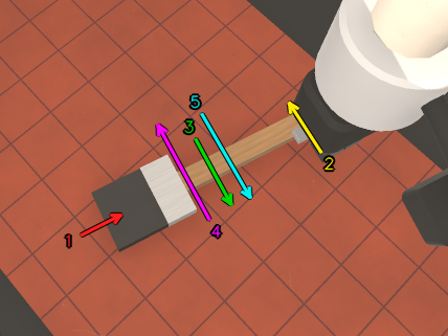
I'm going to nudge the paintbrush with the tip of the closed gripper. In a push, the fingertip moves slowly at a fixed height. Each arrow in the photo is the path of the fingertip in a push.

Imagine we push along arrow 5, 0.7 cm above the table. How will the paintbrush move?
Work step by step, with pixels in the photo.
The push goes from (202, 114) to (249, 197).
In the photo, it goes mostly down.
The center of mass is at (186, 180).
The push's line passes right of the center of mass.
Pushing down, right of the center of mass, turns it clockwise.
Answer: It slides, and turns clockwise by about 35° (seen from above).
